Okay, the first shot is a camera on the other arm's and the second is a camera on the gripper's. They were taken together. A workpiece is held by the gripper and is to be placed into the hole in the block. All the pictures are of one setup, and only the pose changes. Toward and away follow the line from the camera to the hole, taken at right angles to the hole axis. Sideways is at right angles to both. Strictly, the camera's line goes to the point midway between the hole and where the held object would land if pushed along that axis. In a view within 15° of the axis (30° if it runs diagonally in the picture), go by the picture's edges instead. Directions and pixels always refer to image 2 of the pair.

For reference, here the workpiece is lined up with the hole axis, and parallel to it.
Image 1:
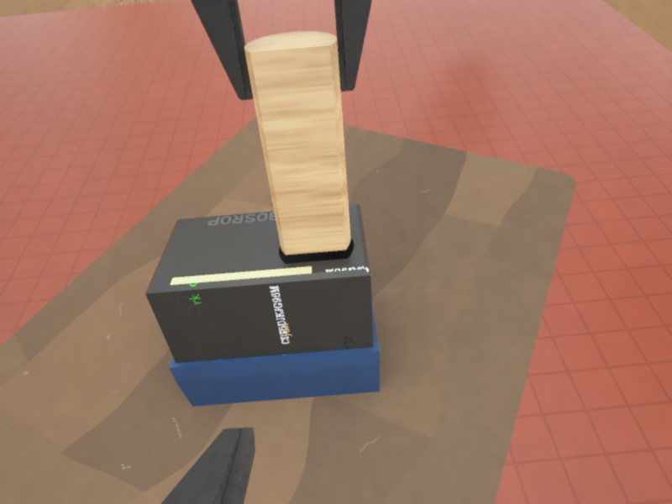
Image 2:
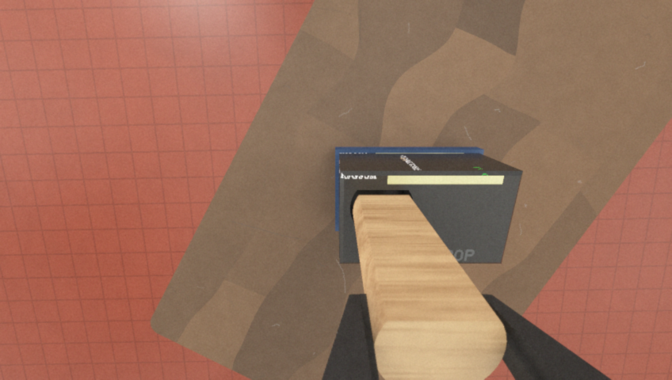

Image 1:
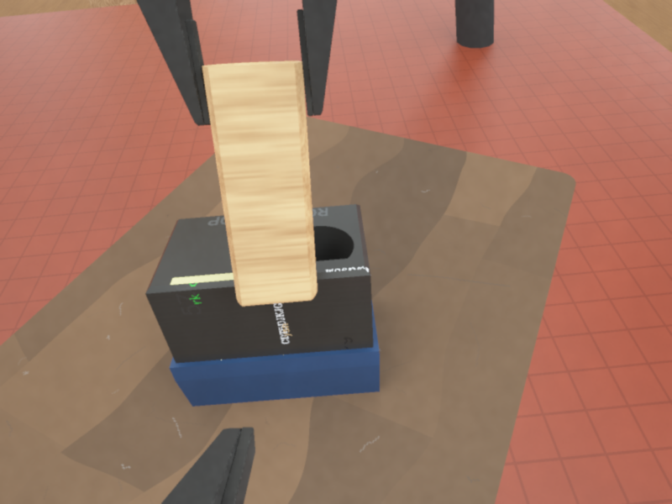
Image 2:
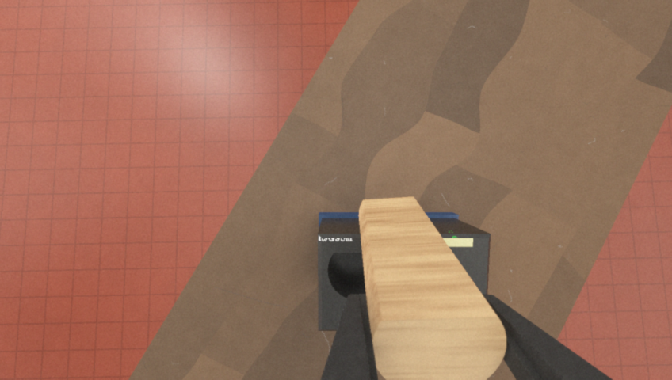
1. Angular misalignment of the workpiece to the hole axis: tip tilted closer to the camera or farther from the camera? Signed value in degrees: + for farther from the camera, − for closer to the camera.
-10
